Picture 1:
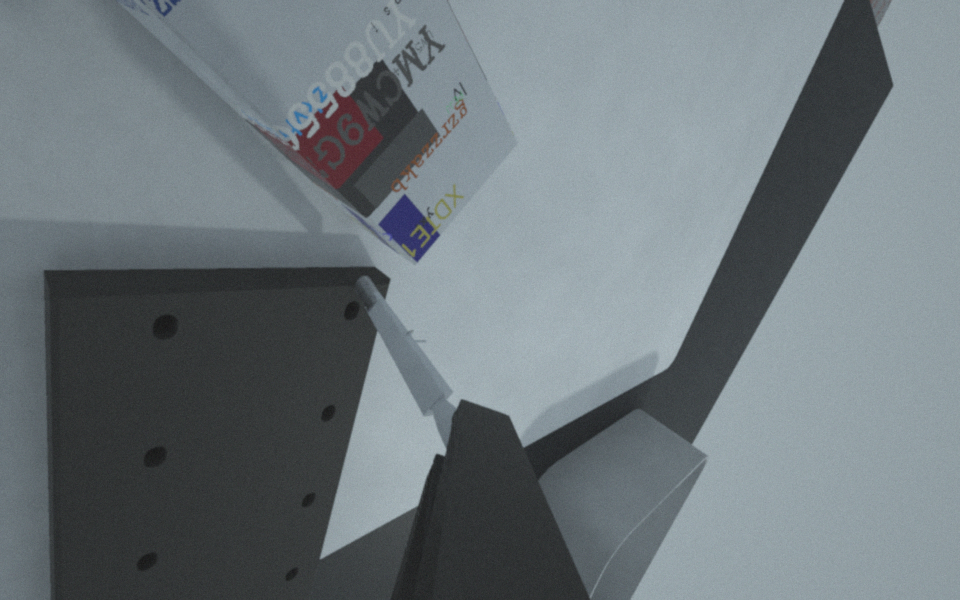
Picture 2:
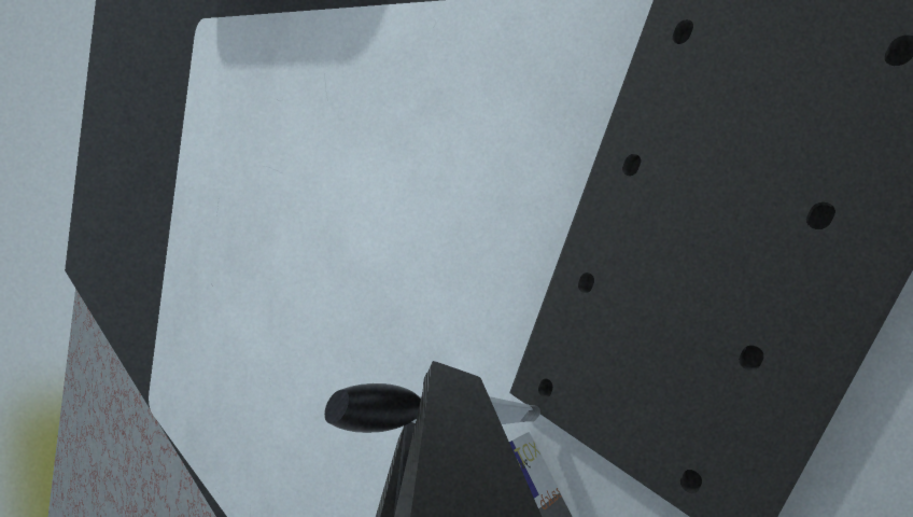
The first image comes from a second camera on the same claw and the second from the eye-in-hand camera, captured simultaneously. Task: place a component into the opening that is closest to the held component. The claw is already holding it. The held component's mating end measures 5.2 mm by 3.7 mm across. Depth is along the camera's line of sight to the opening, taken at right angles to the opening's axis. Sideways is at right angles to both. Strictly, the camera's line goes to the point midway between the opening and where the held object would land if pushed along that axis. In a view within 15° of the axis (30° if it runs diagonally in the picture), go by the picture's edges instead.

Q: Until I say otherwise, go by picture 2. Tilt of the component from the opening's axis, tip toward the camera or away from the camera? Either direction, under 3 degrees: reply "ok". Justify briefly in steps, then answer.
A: Tip at (533, 413)
50 mm back along its center line: (445, 410)
If it were straight, that would be at (419, 466)
The difference has a component of 36.6 px toward the camera
At about 3.21 px/mm, that's 36.6 / 3.21 = 11.4 mm
Its tail end leans asin(11.4 / 50) = 13° that way, so its tip points away from the camera
Final answer: Away
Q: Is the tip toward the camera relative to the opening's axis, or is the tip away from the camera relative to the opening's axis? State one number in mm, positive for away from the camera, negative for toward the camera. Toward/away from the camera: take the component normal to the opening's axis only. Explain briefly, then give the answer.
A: Picture 2: tip at (533, 413), opening at (545, 388)
Picture 1: tip at (361, 282), opening at (351, 310)
Let g be the gap along the axis, d the offset away from picture 2's camera, and s the offset downward in picture 2
s ≈ 5.3 mm
In picture 2 it looks 6.4 mm out along the axis: 0.53 g + 0.85 d - 0.03 s = 6.4
In picture 1 it looks -3.4 mm out along the axis: 0.68 g - 0.02 d - 0.73 s = -3.4
Solving: g = 0.9 mm, d = 7.2 mm
Final answer: 7.2
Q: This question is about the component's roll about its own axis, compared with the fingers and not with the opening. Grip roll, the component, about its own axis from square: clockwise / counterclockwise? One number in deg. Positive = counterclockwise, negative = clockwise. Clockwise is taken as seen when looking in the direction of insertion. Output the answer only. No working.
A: -4
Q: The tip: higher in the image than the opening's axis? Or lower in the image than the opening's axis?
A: Lower
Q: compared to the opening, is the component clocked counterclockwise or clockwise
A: clockwise
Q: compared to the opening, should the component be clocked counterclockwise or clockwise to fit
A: counterclockwise
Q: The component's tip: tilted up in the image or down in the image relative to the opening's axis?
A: Down
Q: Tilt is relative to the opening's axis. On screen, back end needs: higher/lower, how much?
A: Lower, 10°
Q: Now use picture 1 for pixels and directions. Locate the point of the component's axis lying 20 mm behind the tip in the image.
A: (396, 337)
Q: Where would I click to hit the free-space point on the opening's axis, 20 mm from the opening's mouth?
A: (392, 348)
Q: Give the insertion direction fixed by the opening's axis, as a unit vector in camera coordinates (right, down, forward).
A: [-0.67, -0.45, 0.59]
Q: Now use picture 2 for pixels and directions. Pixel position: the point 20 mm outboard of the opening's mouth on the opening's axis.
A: (509, 402)
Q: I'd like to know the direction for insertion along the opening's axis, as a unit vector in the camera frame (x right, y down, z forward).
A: [0.63, 0.01, 0.77]
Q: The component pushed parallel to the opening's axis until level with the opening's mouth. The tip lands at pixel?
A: (534, 412)
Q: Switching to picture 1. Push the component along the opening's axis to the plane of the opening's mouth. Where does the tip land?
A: (359, 281)
